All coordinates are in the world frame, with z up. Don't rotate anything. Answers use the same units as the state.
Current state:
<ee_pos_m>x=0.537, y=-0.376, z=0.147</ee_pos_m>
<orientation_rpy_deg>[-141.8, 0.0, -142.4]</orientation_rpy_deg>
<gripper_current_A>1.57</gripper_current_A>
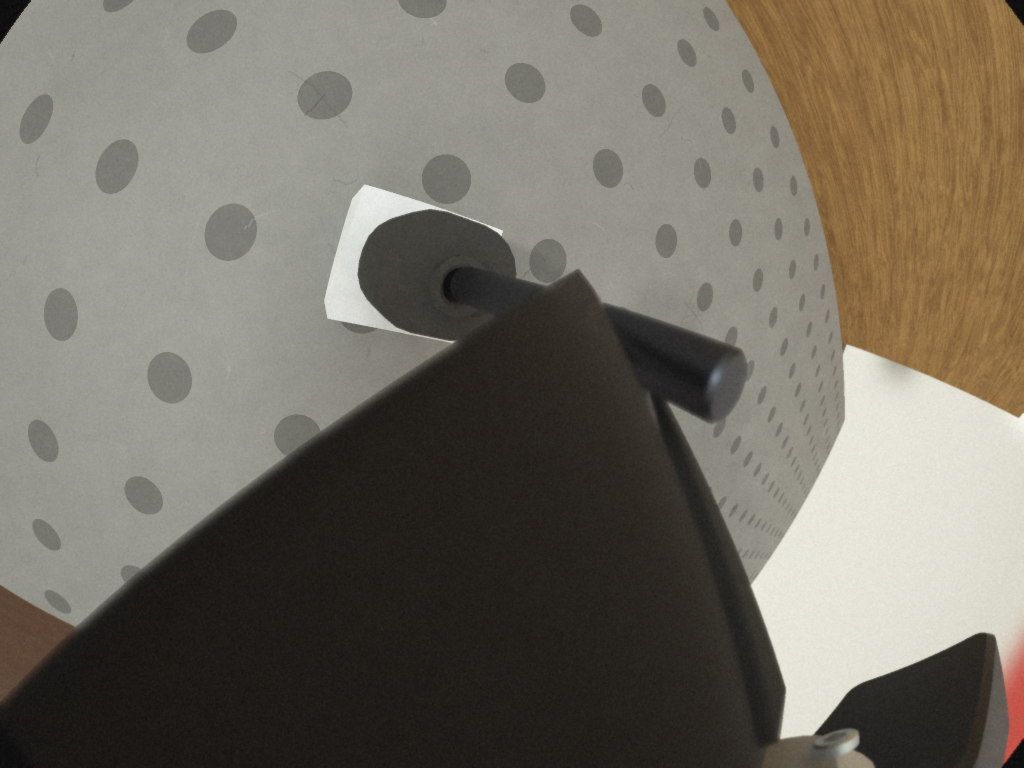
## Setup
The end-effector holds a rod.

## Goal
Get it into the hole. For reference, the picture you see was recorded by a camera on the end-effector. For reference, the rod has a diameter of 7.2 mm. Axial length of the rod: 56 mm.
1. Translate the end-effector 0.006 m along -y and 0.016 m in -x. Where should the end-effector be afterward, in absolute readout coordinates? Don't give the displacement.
x=0.521, y=-0.382, z=0.147
